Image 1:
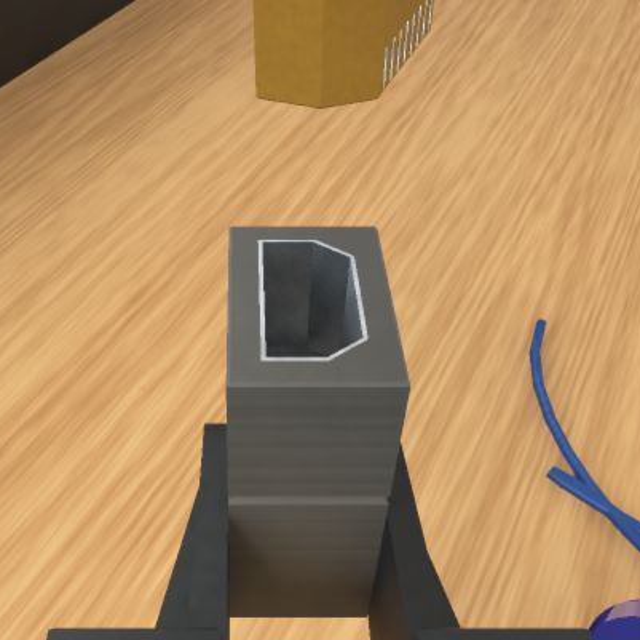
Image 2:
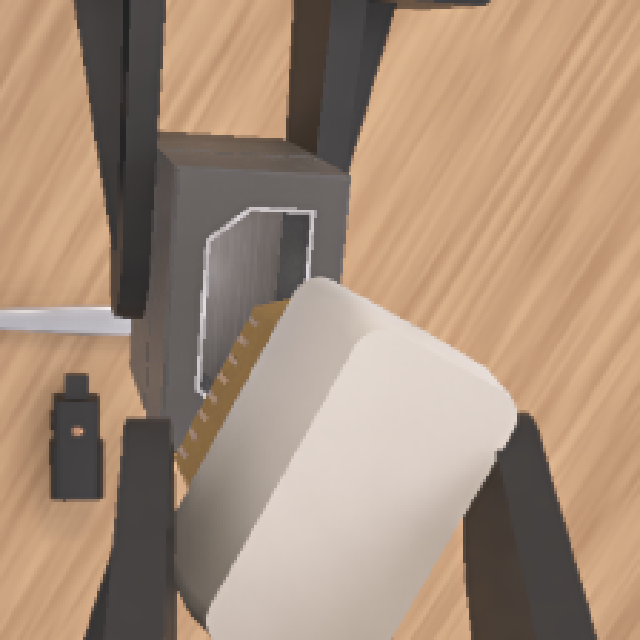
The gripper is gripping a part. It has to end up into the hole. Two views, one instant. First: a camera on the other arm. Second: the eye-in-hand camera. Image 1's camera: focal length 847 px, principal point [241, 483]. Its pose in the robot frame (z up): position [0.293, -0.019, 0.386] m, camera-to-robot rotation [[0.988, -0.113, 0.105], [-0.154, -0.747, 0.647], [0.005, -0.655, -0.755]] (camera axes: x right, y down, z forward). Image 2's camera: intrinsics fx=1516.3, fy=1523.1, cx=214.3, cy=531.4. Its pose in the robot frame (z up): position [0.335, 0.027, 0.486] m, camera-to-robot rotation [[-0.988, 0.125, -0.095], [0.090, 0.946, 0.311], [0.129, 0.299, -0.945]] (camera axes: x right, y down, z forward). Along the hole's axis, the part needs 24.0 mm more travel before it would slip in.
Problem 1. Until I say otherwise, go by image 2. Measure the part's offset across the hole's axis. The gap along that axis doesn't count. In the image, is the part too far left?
Yes
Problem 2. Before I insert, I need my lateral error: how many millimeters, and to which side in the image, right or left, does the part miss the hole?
3 mm, left
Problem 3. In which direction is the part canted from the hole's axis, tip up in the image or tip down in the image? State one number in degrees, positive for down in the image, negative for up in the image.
+1.5
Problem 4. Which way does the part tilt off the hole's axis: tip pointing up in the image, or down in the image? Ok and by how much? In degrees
Down, 1.5°
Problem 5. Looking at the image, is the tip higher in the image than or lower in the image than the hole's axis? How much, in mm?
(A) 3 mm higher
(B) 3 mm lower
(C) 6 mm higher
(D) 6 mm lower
B
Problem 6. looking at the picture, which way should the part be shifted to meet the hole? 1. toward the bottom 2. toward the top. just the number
2
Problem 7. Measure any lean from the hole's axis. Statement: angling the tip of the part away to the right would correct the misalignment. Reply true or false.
true
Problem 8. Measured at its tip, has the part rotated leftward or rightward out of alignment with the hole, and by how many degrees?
Leftward, 2.8°
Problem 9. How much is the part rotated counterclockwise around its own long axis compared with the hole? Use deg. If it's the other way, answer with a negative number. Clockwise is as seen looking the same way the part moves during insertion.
-25.1
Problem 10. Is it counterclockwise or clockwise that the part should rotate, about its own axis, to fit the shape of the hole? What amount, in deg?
Counterclockwise, 25.1°
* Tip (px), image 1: [353, 57]
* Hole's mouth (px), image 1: [310, 295]
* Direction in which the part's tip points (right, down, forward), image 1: [0.05, 0.66, 0.75]
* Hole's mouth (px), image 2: [253, 318]
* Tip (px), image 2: [260, 406]
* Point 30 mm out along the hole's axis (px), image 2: [306, 389]
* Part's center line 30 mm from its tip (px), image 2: [346, 502]
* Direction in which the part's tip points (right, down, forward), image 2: [-0.18, -0.31, 0.93]
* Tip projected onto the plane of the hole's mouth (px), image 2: [224, 347]
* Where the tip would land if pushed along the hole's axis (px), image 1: [333, 279]
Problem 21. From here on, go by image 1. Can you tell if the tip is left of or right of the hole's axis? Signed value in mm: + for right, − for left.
+2
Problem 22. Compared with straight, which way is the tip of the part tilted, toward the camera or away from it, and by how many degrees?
Away from the camera, 2.0°
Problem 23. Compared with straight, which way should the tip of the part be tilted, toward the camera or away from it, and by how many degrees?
Toward the camera, 2.0°
